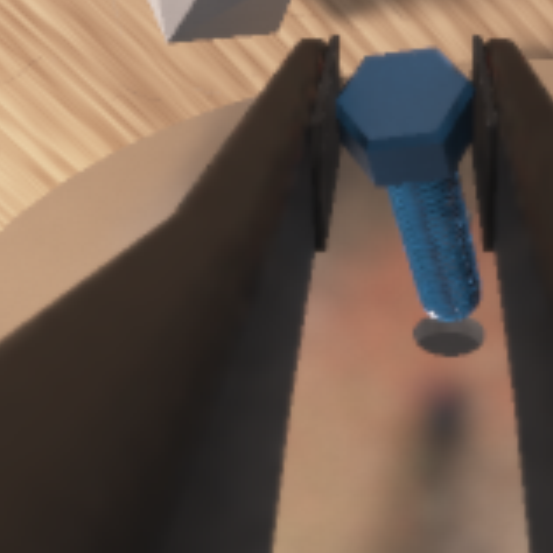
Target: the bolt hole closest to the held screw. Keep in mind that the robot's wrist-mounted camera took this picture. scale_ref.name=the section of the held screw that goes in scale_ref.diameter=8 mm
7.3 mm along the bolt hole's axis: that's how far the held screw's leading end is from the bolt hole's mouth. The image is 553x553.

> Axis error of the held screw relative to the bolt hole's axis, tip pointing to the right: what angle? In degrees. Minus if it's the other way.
8

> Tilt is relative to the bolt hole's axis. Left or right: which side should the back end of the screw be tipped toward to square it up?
Right

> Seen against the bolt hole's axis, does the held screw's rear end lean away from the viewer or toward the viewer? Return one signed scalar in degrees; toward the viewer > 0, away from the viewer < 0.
25

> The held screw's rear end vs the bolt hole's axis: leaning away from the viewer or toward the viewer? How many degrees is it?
25° toward
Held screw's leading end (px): [451, 294]
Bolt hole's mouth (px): [449, 333]
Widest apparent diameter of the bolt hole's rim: 72 px
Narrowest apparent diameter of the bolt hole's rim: 44 px
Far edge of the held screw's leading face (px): [449, 267]
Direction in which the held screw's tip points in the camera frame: [0.16, 0.65, 0.75]
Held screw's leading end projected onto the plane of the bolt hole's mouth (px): [450, 343]
